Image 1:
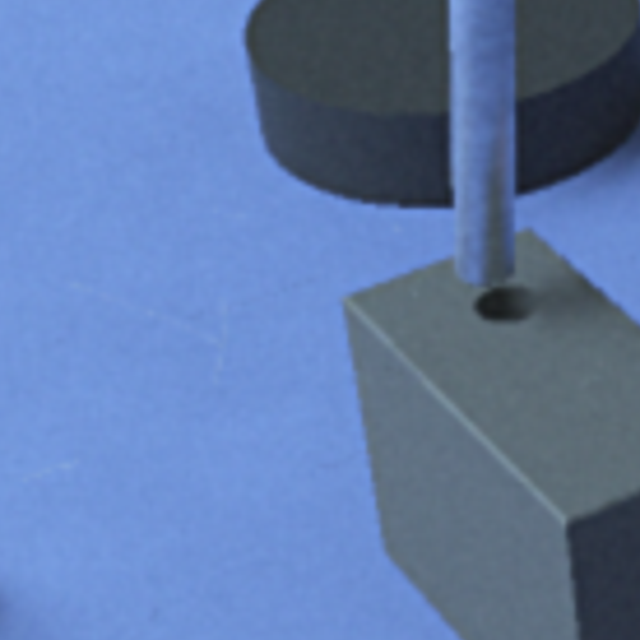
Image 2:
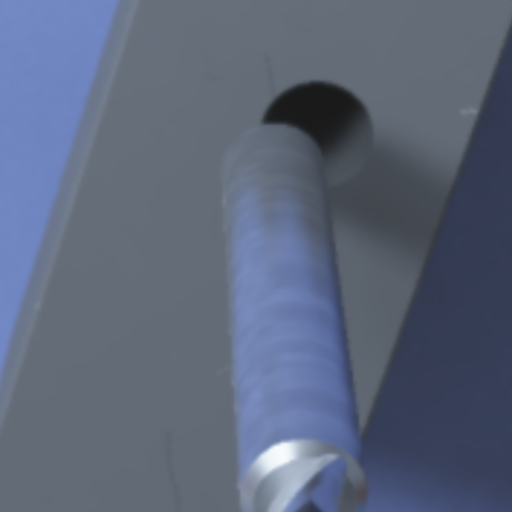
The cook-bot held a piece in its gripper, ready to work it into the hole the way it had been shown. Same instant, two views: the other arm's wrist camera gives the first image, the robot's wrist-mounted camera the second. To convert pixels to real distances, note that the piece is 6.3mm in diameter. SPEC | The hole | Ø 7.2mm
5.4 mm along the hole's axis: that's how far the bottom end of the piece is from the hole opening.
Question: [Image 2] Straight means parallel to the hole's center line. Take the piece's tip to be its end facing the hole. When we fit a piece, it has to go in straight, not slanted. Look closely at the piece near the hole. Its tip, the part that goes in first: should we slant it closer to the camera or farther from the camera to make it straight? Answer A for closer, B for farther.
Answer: B
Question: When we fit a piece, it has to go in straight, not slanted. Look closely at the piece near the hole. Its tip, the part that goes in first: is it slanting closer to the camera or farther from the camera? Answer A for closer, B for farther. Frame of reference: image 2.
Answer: A
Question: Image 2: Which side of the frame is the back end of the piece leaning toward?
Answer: Right
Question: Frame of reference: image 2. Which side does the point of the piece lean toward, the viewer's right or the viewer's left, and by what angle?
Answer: The viewer's left, 4°
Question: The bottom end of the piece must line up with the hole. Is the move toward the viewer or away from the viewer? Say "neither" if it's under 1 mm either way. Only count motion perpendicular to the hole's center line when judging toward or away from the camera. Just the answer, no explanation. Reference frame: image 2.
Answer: neither
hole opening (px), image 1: [507, 304]
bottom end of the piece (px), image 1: [485, 273]
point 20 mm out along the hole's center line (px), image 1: [488, 141]
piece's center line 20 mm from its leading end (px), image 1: [483, 106]
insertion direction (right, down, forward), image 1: [0.02, 0.80, 0.60]
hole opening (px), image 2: [316, 134]
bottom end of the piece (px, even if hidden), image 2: [272, 166]
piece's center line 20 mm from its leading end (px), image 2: [287, 324]
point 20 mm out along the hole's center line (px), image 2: [314, 260]
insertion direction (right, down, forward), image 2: [-0.01, -0.28, 0.96]
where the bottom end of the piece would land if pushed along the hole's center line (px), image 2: [274, 135]
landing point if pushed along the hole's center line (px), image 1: [490, 315]
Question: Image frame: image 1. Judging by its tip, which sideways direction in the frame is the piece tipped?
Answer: Left
